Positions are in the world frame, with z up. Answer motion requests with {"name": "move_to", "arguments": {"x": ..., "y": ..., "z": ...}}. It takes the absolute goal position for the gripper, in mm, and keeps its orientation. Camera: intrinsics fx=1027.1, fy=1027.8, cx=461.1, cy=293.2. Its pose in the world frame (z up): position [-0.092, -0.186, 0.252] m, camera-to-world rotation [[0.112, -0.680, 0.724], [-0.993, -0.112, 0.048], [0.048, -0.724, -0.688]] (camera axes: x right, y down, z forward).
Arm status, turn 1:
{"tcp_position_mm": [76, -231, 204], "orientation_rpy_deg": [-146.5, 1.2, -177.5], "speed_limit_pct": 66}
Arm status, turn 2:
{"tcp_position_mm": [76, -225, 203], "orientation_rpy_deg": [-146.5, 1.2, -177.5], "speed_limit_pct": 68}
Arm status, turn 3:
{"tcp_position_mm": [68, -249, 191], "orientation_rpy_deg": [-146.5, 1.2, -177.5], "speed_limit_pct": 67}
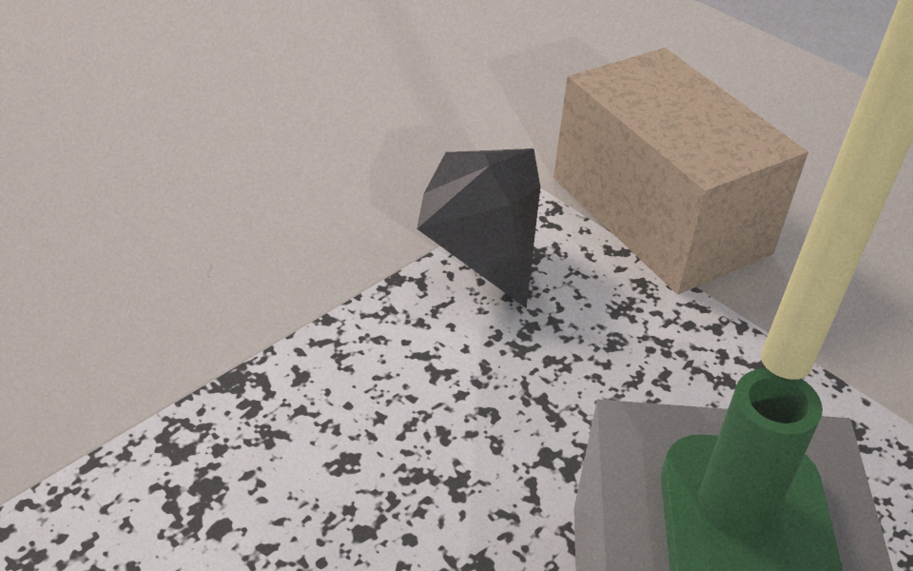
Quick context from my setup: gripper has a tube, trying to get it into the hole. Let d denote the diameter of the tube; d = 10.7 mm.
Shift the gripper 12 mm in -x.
{"name": "move_to", "arguments": {"x": 56, "y": -249, "z": 191}}
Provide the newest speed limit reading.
67%
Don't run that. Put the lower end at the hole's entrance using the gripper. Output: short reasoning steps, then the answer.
Now at [68, -249, 191]
Move by [-10, 2, -2]
x: 68 - 10 = 58
y: -249 + 2 = -247
z: 191 - 2 = 189
So: {"name": "move_to", "arguments": {"x": 58, "y": -247, "z": 189}}
